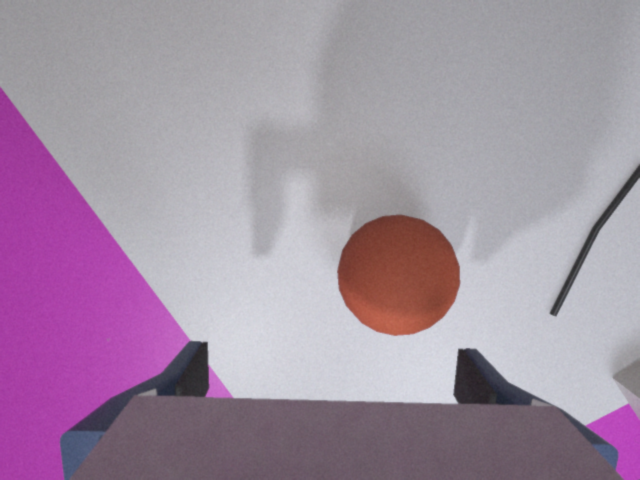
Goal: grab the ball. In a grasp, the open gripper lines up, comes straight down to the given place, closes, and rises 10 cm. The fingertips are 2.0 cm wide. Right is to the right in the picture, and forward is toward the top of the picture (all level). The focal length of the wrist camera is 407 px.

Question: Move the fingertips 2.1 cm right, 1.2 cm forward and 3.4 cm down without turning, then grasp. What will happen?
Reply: It's held firmly, and lifts cleanly.

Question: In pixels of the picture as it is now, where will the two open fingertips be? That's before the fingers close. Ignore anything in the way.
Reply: (272, 305) and (479, 311)

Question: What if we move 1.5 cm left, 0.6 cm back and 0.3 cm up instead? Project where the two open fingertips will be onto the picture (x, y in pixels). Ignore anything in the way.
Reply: (169, 384) and (417, 390)

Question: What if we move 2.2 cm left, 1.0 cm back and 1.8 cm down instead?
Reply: (171, 364) and (390, 370)

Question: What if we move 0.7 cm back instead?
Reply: (210, 382) and (453, 388)
